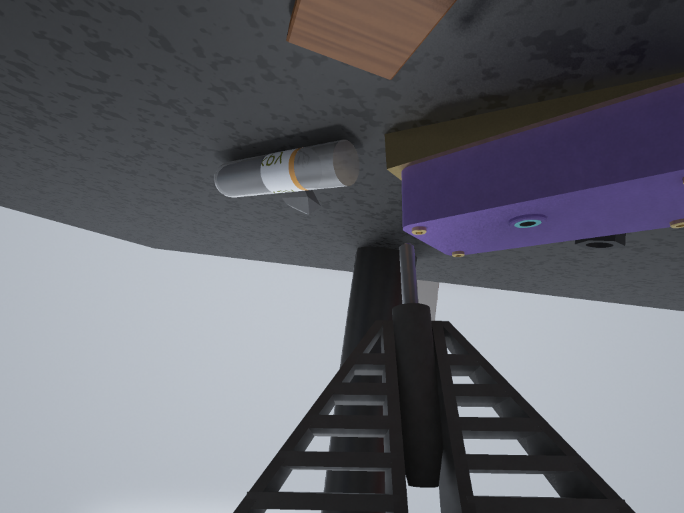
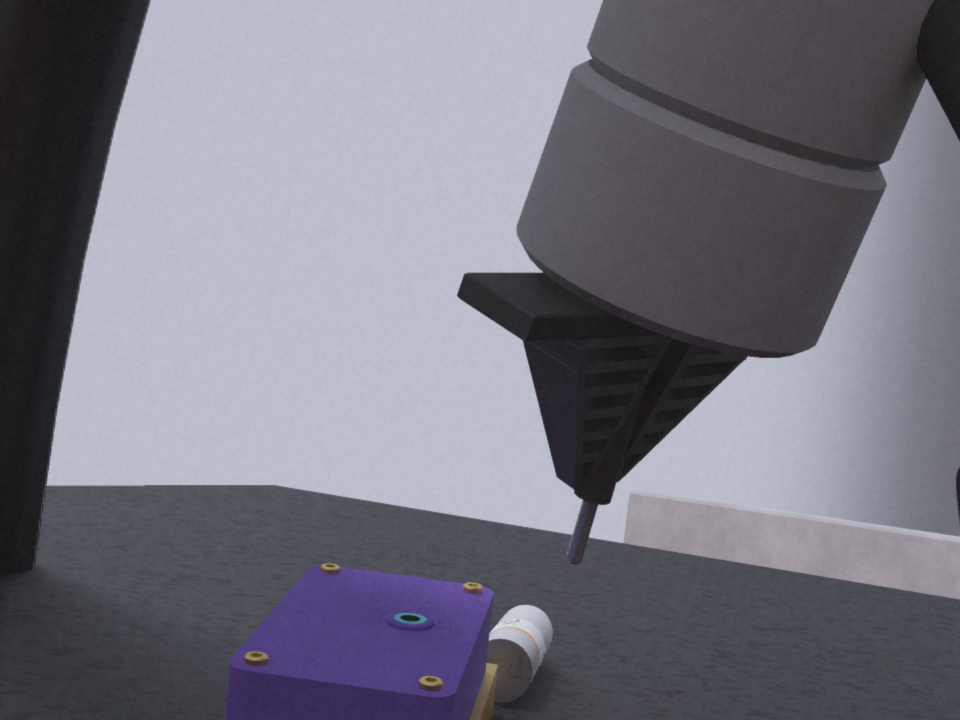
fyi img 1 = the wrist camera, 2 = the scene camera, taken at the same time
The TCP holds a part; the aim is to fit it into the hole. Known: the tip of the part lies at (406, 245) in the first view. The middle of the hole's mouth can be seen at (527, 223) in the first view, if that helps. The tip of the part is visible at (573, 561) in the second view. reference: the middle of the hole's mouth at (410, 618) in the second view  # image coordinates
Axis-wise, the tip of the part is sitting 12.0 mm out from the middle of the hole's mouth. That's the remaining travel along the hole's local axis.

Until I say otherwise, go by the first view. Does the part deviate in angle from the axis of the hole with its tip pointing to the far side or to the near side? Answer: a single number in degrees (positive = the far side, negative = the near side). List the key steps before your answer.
If it were straight, the part would be seen about 74° from end-on
It's seen about 62° from end-on
Its rear end leans 74 - 62 = 12° to the near side, so its tip points to the far side
Final answer: 12

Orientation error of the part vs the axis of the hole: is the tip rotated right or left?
left

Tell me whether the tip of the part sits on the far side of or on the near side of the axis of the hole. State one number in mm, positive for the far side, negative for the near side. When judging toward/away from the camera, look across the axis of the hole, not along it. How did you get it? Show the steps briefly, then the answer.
The first view: tip at (406, 245), hole at (527, 223)
The second view: tip at (573, 561), hole at (410, 618)
Let g be the gap along the axis, d the offset away from the first view's camera, and s the offset to the right in the first view
s ≈ -33.6 mm
In the first view it looks 1.8 mm out along the axis: 0.95 g + 0.3 d + 0.04 s = 1.8
In the second view it looks 38.7 mm across the axis (right is positive): -0.91 d - 0.42 s = 38.7
Solving: g = 11.8 mm, d = -27.0 mm
Final answer: -27.0

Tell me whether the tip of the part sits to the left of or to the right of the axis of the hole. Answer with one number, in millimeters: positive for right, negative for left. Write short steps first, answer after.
Tip at (406, 245), hole at (527, 223)
Gap along the axis ≈ 12.0 mm
Pushed straight in, it lands at (405, 204)
Its miss has a component of 120.1 px left
Scale that way ≈ 3.57 px/mm
Offset = 120.1 / 3.57 = 33.6 mm
Final answer: -33.6
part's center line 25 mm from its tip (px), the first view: (412, 337)
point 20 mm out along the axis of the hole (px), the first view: (534, 286)
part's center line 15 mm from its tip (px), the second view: (589, 507)
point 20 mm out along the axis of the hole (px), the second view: (418, 536)
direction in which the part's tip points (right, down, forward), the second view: [-0.24, 0.93, 0.28]
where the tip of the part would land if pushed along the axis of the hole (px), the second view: (567, 608)

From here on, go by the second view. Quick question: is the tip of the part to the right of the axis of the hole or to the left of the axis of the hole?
right

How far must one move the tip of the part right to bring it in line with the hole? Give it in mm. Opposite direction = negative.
-37.6
